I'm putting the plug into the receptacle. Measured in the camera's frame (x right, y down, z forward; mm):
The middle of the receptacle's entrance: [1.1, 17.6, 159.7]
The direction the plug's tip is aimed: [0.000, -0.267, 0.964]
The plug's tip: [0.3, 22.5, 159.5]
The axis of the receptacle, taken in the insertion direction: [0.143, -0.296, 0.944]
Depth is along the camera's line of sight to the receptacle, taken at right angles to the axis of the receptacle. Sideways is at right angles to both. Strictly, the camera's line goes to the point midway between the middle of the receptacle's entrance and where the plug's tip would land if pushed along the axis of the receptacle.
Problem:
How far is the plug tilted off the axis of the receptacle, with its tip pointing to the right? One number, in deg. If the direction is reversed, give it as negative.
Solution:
-7
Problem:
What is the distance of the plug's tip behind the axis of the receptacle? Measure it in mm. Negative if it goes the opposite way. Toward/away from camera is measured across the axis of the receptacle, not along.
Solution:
4.6
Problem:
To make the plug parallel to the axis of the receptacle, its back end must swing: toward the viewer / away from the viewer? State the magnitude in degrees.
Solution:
away, 4°
